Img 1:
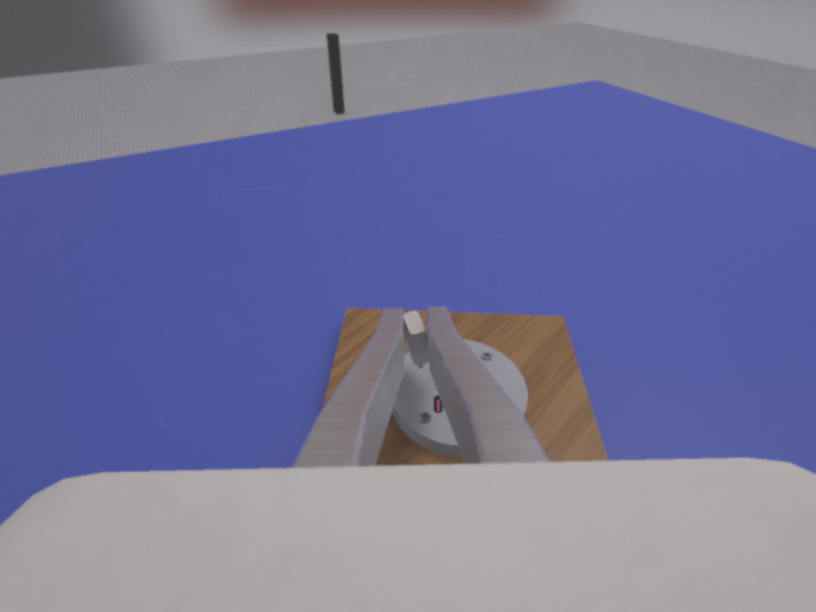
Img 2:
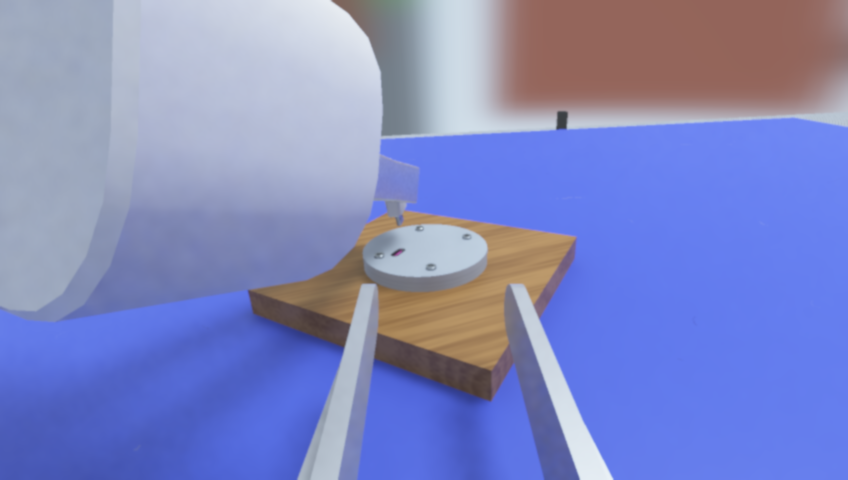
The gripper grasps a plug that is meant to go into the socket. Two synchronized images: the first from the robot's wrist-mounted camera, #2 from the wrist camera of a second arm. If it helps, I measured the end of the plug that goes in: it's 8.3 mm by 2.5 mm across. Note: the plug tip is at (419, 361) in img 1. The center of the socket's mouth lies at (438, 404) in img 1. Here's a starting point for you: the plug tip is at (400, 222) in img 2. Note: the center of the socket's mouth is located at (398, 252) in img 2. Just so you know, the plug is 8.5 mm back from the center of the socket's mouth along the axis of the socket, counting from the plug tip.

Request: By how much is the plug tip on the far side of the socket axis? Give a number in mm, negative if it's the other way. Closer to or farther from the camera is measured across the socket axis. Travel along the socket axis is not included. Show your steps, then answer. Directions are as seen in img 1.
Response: Img 1: tip at (419, 361), socket at (438, 404)
Img 2: tip at (400, 222), socket at (398, 252)
Let g be the gap along the axis, d the offset away from img 1's camera, and s the offset to the right in img 1
s ≈ -9.8 mm
In img 1 it looks 18.8 mm out along the axis: 0.62 g + 0.78 d + 0.03 s = 18.8
In img 2 it looks 16.1 mm out along the axis: 0.91 g + 0.34 d - 0.25 s = 16.1
Solving: g = 8.3 mm, d = 17.9 mm
So: +17.9

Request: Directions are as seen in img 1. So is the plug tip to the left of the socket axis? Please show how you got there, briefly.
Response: Tip at (419, 361), socket at (438, 404)
Gap along the axis ≈ 8.5 mm
Pushed straight in, it lands at (418, 373)
Its miss has a component of 20.7 px left
Scale that way ≈ 2.12 px/mm
Offset = 20.7 / 2.12 = 9.8 mm
So: yes

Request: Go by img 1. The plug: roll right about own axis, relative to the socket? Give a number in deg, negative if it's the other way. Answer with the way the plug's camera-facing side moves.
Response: +20

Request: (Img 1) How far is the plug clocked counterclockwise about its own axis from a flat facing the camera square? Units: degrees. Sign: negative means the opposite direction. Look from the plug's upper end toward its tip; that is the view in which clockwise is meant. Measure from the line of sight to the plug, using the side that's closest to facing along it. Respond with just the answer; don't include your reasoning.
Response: +12

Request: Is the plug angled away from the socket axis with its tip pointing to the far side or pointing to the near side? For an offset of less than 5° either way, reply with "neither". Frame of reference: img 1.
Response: far side

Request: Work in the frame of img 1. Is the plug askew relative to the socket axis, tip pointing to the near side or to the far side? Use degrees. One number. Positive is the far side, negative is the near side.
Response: +7

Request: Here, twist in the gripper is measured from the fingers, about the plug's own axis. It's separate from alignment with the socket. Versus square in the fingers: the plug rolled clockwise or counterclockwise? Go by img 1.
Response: counterclockwise
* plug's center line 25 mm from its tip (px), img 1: (414, 327)
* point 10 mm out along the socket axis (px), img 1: (439, 389)
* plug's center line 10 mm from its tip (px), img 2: (396, 206)
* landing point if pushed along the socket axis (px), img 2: (401, 236)
